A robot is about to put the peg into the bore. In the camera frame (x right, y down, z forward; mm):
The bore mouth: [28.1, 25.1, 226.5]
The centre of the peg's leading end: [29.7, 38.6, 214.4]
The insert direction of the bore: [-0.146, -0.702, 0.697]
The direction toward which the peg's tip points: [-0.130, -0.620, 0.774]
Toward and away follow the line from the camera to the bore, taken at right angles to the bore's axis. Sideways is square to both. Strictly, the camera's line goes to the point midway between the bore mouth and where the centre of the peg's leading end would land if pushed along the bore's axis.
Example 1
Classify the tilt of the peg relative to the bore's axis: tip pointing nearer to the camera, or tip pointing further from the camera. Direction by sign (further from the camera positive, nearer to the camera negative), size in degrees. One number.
+6
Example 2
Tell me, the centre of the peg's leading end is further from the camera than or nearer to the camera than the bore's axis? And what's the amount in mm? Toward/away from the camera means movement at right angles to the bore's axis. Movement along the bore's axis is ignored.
further, 0.6 mm
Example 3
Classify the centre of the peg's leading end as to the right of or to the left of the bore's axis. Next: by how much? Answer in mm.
left, 1.3 mm
